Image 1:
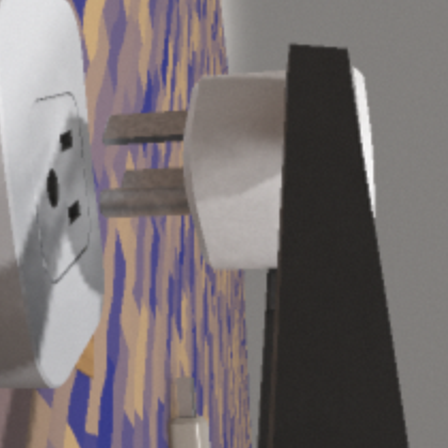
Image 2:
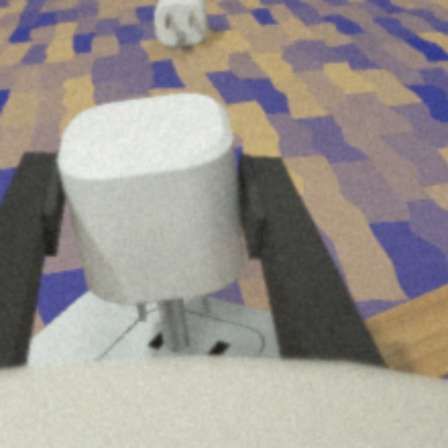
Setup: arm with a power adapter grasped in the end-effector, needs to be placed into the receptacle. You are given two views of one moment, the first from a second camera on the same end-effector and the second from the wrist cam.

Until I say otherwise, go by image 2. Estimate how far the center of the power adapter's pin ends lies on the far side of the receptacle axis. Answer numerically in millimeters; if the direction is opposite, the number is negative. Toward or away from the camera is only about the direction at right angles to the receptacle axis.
+0.8
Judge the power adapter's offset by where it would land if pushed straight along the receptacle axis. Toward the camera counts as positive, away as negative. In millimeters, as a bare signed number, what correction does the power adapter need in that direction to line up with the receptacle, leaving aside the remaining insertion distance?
0.8
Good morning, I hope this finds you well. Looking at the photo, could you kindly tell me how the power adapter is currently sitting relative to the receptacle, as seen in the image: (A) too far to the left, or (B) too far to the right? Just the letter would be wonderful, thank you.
B
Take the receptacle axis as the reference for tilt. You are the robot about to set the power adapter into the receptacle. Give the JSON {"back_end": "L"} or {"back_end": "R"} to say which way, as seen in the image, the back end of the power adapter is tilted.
{"back_end": "L"}
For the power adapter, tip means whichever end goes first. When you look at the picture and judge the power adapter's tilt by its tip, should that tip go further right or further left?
The tip should go further left.
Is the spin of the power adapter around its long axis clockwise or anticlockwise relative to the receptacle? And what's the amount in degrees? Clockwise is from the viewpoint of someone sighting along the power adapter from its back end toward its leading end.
anticlockwise, 33 deg
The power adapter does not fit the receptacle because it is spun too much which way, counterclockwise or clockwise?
counterclockwise
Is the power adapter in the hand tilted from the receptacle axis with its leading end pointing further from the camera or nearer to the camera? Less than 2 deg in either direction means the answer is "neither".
further
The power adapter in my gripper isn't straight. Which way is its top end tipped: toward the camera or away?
Toward the camera.
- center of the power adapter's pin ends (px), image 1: (108, 178)
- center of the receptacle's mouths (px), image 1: (62, 182)
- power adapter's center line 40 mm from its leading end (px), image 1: (348, 165)
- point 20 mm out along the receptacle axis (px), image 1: (178, 174)
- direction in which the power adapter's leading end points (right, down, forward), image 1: [-1.00, 0.07, 0.04]
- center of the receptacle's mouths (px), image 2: (175, 359)
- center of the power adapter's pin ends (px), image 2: (175, 325)
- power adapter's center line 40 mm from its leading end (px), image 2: (146, 144)
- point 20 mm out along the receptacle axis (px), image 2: (167, 276)
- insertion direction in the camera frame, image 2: [0.11, 0.90, 0.43]
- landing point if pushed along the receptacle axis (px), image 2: (179, 356)
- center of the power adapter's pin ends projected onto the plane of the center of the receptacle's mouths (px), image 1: (64, 181)
